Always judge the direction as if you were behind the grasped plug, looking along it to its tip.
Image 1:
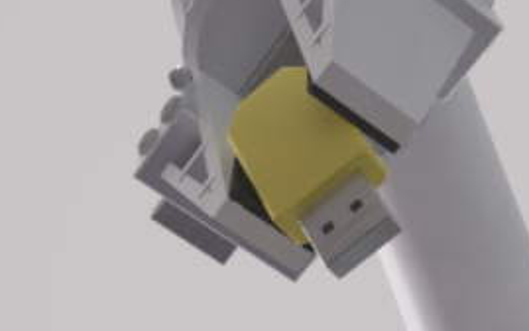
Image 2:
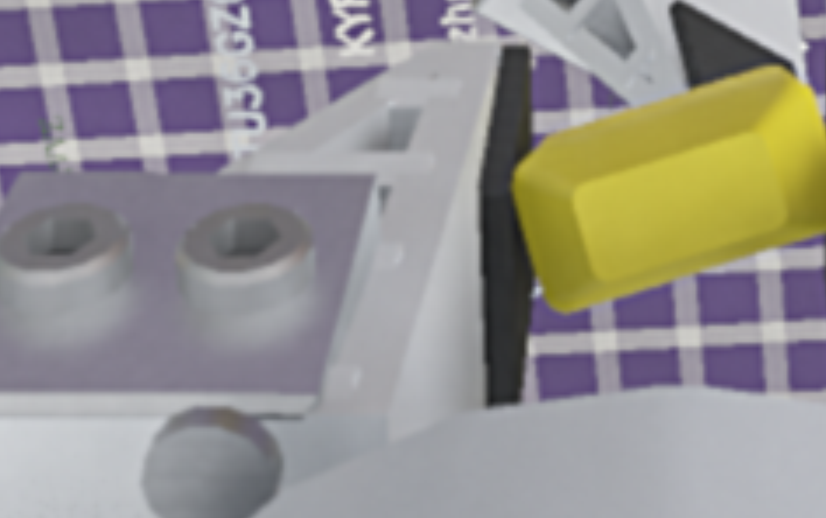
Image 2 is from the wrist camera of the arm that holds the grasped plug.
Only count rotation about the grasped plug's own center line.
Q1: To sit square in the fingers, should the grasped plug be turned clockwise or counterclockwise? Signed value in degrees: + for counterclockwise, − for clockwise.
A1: -17
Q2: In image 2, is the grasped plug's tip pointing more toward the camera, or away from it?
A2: Away
